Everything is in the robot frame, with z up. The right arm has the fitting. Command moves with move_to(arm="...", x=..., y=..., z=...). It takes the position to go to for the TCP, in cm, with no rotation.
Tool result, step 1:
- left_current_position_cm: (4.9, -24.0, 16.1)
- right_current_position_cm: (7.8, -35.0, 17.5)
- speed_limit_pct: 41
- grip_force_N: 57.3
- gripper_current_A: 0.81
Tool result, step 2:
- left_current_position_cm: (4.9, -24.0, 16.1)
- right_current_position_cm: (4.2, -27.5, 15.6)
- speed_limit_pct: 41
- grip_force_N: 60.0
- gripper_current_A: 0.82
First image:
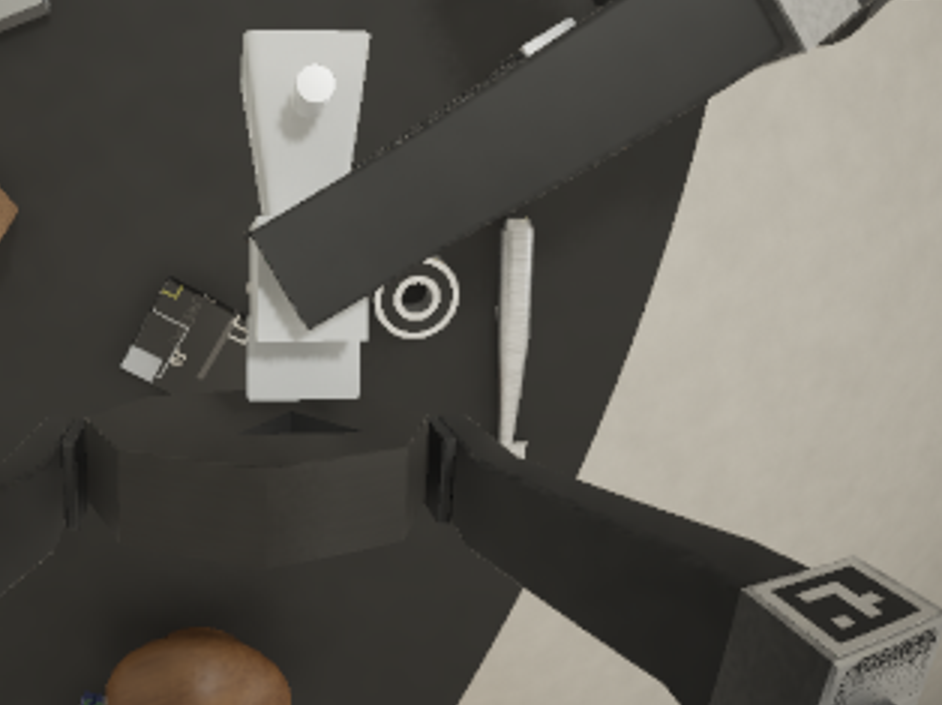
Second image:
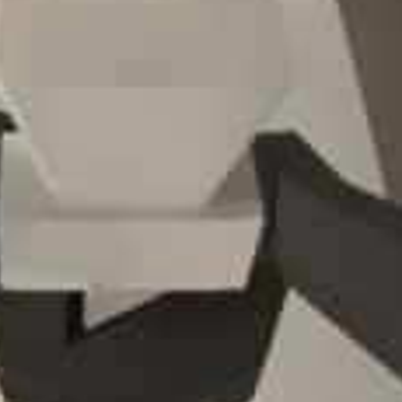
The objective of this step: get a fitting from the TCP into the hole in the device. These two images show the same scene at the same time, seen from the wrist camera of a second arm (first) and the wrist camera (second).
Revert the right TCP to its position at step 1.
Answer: move_to(arm="right", x=7.8, y=-35.0, z=17.5)
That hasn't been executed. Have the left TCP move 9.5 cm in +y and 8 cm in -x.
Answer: move_to(arm="left", x=-3.1, y=-14.5, z=16.1)
